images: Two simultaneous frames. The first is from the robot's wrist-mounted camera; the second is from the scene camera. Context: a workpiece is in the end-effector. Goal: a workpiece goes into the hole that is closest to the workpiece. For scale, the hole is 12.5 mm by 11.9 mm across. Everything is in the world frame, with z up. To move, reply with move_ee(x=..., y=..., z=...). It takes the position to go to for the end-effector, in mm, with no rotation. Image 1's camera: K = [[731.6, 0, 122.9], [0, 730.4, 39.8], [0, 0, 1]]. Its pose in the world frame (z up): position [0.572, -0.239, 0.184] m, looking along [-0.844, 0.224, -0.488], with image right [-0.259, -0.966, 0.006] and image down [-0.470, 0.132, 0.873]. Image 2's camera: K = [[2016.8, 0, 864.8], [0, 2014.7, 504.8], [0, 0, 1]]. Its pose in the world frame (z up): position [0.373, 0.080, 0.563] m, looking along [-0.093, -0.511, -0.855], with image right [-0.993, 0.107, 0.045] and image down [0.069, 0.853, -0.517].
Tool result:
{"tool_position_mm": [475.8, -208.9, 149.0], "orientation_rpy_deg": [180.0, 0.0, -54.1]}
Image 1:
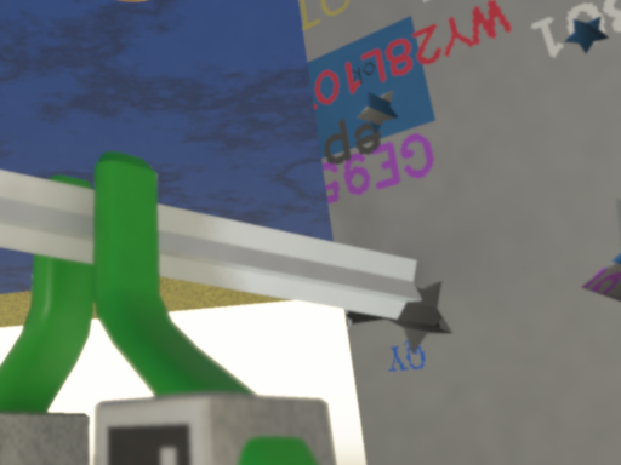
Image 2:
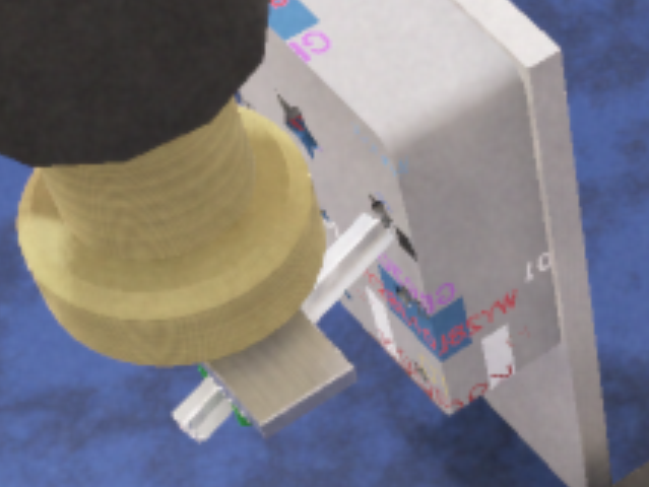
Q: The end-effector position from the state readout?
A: [475.8, -208.9, 149.0]
